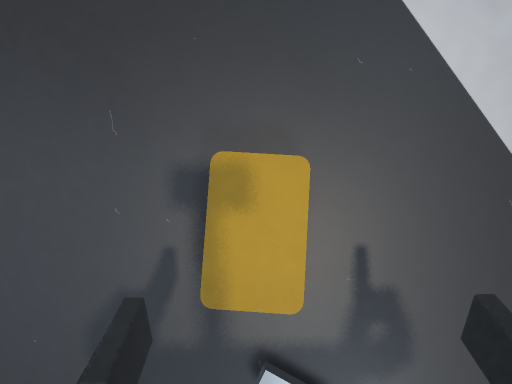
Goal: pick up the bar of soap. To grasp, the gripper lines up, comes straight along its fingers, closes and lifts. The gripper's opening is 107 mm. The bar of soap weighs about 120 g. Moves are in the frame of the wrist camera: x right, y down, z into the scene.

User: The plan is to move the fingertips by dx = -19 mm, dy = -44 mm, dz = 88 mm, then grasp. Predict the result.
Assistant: It's held firmly, and lifts cleanly.
